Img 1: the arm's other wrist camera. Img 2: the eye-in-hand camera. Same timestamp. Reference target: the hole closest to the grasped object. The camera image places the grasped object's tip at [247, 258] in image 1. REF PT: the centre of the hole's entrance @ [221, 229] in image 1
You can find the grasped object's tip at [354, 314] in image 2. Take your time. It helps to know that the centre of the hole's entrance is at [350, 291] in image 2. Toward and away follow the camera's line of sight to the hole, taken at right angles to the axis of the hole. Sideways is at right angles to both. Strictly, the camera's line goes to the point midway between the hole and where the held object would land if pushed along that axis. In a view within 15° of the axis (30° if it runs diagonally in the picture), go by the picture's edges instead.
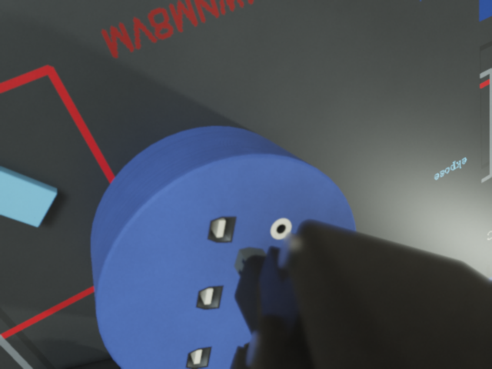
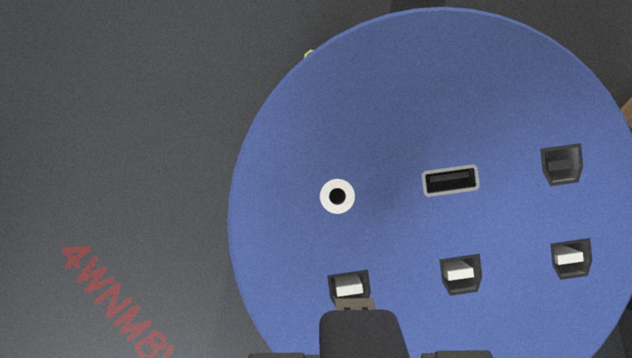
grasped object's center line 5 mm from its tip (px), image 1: [252, 267]
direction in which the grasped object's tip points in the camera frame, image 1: [-0.29, -0.31, 0.91]
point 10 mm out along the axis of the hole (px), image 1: [232, 243]
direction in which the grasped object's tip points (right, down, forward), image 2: [-0.01, -0.19, 0.98]
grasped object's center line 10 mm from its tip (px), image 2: [357, 335]
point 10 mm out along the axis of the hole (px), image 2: [354, 302]
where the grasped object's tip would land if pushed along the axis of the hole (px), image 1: [224, 227]

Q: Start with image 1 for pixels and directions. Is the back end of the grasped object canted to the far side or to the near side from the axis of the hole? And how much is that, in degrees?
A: 6° to the near side

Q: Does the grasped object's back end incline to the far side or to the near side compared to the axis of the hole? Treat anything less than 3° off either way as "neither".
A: near side

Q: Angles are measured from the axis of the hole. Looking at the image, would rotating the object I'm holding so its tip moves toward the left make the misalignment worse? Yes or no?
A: No

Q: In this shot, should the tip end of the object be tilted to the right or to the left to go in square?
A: It should be tilted to the left.
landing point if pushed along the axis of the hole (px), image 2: [346, 288]

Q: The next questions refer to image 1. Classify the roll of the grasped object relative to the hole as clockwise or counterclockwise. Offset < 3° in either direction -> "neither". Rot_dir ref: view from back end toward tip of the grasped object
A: clockwise

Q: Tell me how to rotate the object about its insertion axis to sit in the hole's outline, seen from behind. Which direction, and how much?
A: Counterclockwise, 7 degrees

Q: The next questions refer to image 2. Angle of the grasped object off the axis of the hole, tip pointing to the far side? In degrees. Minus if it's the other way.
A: -6

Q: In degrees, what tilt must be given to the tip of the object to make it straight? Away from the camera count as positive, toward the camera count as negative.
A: +6°
